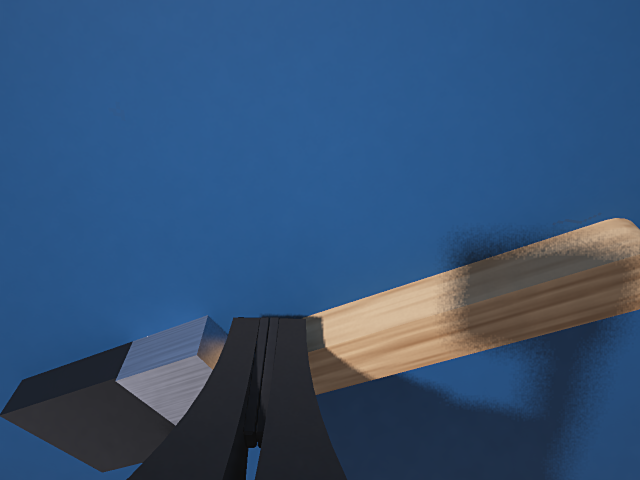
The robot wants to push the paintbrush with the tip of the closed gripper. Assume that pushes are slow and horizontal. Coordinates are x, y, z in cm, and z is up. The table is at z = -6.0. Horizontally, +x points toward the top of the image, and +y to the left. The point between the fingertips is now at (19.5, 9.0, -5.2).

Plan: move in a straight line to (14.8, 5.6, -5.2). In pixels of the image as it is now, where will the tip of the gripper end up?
(391, 422)

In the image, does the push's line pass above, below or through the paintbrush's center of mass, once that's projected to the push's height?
Above it

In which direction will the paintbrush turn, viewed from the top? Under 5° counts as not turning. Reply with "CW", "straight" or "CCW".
CW
